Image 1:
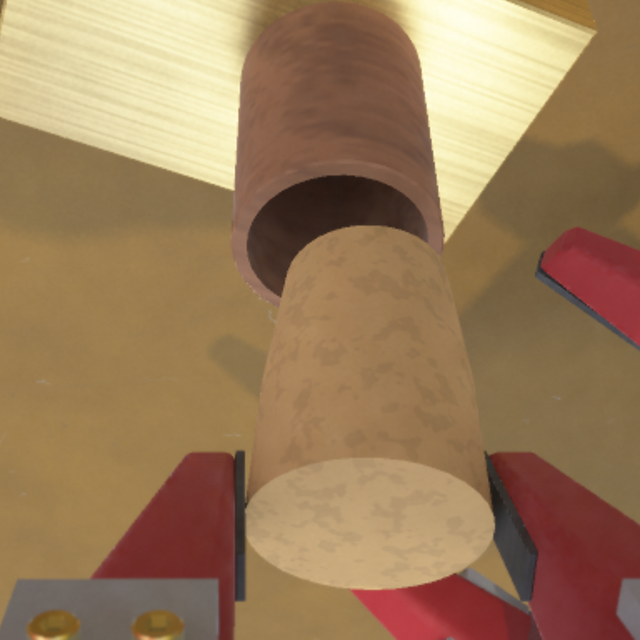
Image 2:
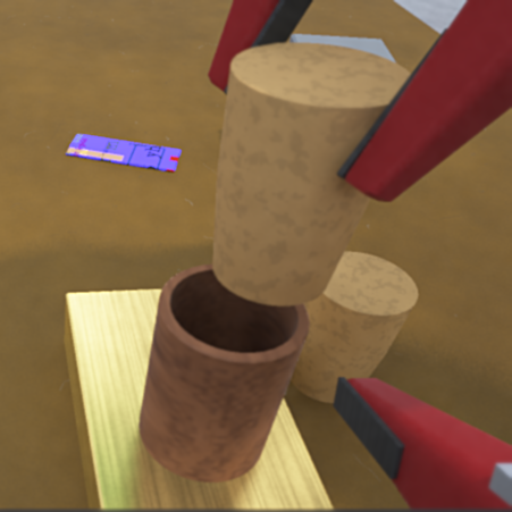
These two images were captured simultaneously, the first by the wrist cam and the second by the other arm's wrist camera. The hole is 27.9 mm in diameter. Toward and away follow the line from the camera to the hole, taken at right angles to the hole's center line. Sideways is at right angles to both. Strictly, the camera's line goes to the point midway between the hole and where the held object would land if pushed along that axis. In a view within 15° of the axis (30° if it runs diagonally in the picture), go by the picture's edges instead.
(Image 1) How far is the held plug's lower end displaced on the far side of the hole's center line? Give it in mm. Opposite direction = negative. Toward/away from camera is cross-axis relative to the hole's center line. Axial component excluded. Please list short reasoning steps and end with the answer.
Image 1: leading end at [366, 286], hole at [336, 247]
Image 2: leading end at [269, 270], hole at [233, 308]
Let g be the gap along the axis, d the offset away from image 1's camera, and s the offset to the right in image 1
s ≈ 4.0 mm
In image 1 it looks 5.7 mm out along the axis: 0.68 g + 0.74 d - 0.01 s = 5.7
In image 2 it looks 9.2 mm out along the axis: 0.77 g - 0.51 d - 0.38 s = 9.2
Solving: g = 11.8 mm, d = -3.1 mm
So: -3.1

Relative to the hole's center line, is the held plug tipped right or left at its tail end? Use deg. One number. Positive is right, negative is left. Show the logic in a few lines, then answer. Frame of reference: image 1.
Leading end at [366, 286]
30 mm back along its center line: [366, 457]
If it were straight, that would be at [377, 457]
The difference has a component of 10.3 px left
At about 8.1 px/mm, that's 10.3 / 8.1 = 1.3 mm
Its tail end leans asin(1.3 / 30) = 2° that way, so its leading end points right
So: -2
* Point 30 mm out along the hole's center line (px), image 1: [342, 400]
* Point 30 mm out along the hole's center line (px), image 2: [265, 188]
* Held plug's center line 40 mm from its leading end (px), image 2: [320, 74]
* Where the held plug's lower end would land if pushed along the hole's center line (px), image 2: [256, 313]
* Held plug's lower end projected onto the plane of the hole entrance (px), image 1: [362, 230]

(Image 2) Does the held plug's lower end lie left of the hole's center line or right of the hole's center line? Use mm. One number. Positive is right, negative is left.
5.0

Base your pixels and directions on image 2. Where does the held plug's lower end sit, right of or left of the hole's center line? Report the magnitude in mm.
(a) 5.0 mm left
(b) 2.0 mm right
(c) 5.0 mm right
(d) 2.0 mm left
c
